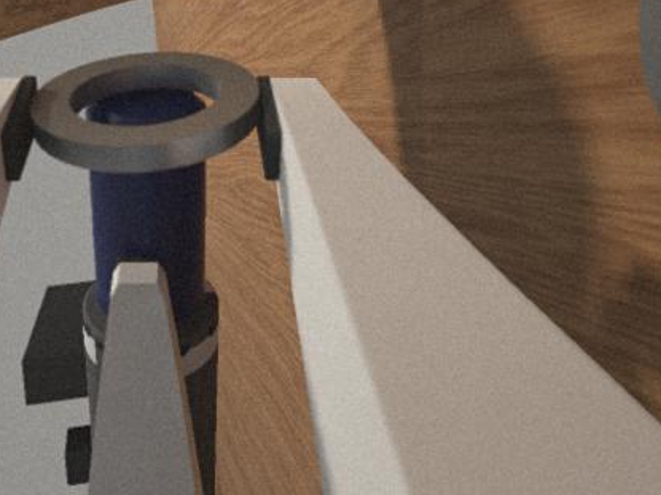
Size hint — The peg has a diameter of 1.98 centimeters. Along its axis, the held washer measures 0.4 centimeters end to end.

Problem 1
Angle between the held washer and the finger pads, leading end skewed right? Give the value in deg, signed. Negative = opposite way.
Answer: +4
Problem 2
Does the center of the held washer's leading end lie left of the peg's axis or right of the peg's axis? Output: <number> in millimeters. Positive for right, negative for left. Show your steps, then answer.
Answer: Leading end at (147, 117), peg at (146, 97)
Gap along the axis ≈ 1.3 mm
Pushed straight on, it lands at (147, 125)
Its miss has a component of 0.4 px right
Scale that way ≈ 6.42 px/mm
Offset = 0.4 / 6.42 = 0.1 mm
Final answer: +0.1
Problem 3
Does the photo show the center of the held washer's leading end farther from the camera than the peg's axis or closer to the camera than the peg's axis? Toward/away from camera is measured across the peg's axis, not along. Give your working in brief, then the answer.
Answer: Leading end at (147, 117), peg at (146, 97)
Gap along the axis ≈ 1.3 mm
Pushed straight on, it lands at (147, 125)
Its miss has a component of 28.0 px closer to the camera
Scale that way ≈ 2.71 px/mm
Offset = 28.0 / 2.71 = 10.3 mm
Final answer: Closer
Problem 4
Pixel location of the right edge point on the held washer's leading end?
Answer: (258, 108)
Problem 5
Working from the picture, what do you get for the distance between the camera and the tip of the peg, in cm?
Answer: 12.6 cm
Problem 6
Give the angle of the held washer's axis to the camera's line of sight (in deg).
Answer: 65
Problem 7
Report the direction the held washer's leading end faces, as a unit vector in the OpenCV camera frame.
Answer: [0.06, 0.90, 0.43]
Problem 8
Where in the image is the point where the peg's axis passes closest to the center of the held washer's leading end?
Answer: (146, 90)
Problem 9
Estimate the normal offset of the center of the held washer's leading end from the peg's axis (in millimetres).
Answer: 10.3
